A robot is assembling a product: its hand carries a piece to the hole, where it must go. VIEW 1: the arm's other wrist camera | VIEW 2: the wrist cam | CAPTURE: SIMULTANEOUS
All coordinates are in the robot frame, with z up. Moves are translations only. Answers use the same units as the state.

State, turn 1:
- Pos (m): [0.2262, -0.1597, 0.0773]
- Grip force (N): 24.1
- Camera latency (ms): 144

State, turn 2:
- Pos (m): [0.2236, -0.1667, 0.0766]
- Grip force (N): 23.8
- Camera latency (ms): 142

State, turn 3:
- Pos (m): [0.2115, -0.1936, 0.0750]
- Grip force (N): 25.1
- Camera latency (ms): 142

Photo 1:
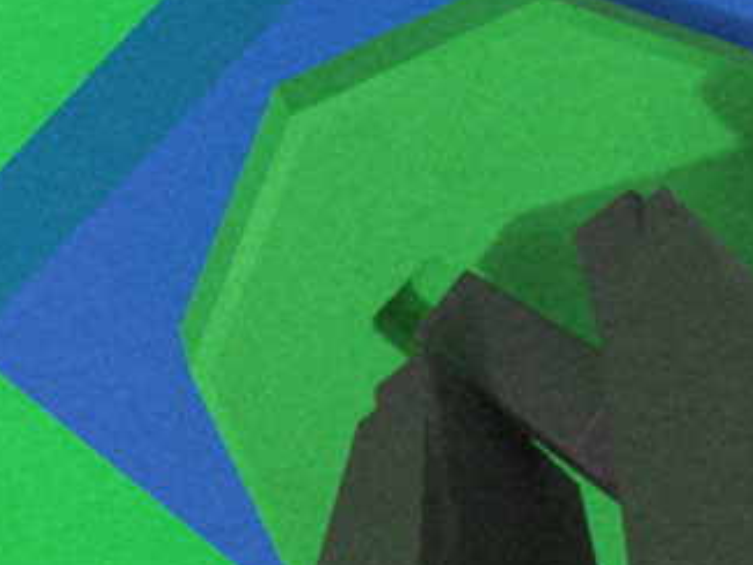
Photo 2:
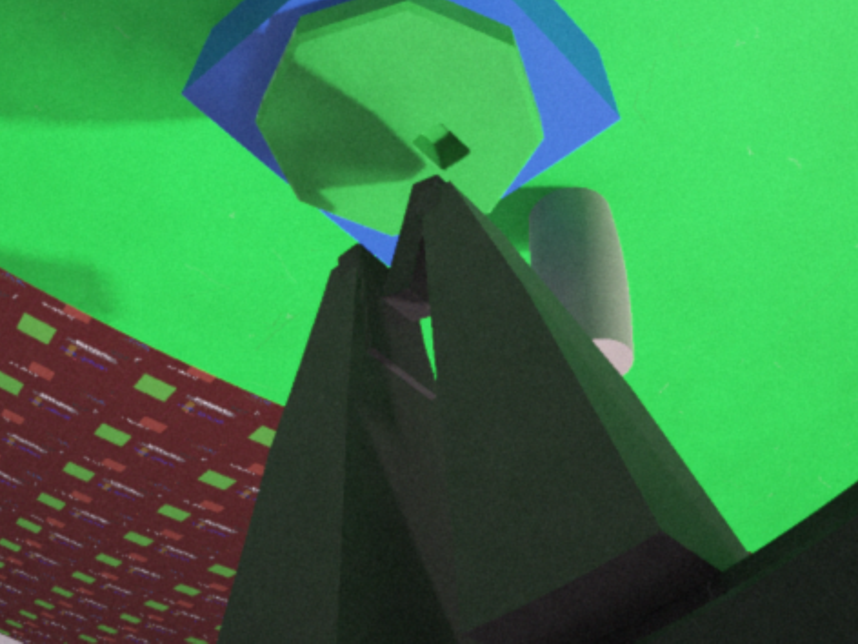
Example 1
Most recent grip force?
25.1 N
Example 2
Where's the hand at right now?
[0.2115, -0.1936, 0.0750]
